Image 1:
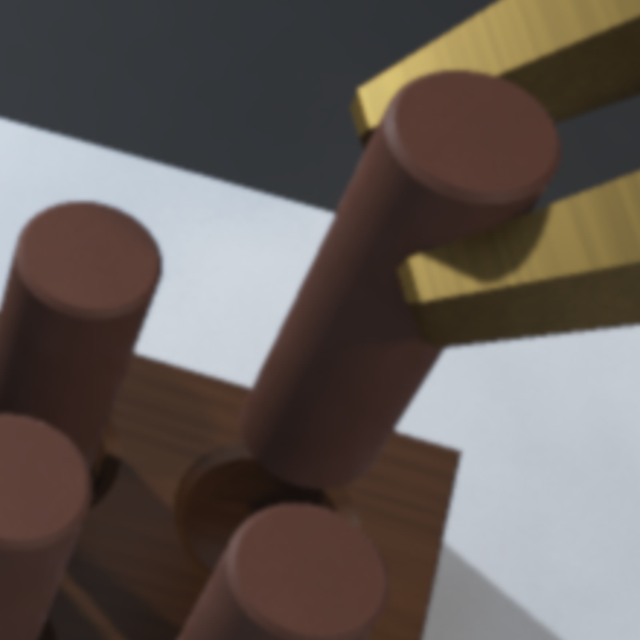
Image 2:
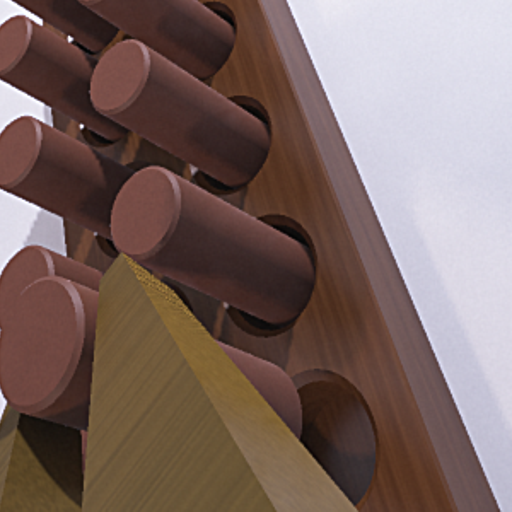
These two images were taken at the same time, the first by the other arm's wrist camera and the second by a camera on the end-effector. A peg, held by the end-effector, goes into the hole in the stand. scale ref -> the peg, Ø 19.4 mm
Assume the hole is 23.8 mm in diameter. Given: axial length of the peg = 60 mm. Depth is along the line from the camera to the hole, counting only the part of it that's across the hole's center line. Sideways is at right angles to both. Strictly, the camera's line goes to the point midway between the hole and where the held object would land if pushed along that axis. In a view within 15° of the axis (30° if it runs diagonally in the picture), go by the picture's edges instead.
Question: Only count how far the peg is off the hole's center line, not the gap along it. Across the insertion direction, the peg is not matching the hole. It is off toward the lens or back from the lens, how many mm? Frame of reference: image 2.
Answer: Toward the lens, 0.7 mm.

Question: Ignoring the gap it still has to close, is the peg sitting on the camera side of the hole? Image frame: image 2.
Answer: Yes

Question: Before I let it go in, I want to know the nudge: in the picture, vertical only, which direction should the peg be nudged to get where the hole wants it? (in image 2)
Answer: Down
